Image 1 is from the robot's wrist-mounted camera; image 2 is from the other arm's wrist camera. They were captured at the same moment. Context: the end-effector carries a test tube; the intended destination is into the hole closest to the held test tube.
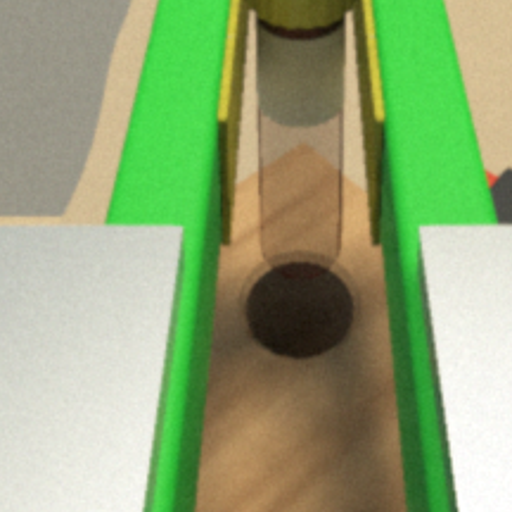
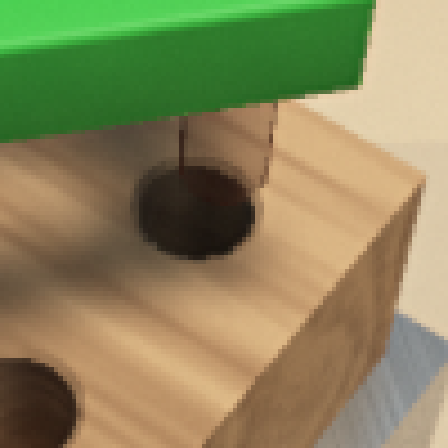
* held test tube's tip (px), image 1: (300, 247)
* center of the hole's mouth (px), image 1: (299, 301)
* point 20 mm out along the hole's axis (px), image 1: (299, 167)
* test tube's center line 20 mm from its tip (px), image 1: (300, 111)
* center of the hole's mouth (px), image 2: (197, 206)
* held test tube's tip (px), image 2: (222, 172)
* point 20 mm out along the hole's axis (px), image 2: (207, 88)
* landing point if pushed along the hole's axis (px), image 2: (219, 204)
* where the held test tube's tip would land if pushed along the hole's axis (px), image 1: (300, 283)
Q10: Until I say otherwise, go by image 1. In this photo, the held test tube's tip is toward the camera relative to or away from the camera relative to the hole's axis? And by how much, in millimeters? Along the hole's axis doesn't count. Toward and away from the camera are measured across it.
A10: away, 2.5 mm
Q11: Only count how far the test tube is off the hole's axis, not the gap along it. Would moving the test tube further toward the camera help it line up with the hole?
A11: Yes
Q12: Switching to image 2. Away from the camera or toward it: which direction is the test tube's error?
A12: Away from the camera.
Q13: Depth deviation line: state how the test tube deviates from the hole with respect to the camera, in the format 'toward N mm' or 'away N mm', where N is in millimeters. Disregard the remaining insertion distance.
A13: away 0.6 mm
